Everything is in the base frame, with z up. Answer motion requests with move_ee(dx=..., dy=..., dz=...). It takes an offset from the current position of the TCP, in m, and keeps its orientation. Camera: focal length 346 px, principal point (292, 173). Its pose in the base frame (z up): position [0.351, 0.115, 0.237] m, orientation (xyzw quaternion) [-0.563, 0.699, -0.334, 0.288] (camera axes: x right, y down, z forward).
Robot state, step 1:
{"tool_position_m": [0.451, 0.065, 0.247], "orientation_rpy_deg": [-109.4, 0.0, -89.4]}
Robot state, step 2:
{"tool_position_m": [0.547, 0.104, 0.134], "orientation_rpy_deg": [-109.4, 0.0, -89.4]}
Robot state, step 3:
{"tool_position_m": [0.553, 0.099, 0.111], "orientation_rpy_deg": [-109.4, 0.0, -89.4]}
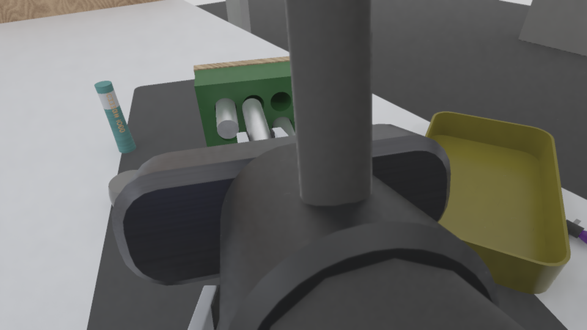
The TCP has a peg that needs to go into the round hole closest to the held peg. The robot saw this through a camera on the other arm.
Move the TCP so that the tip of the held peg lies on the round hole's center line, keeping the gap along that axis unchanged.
move_ee(dx=0.000, dy=-0.002, dz=0.000)

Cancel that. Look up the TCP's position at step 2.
[0.547, 0.104, 0.134]
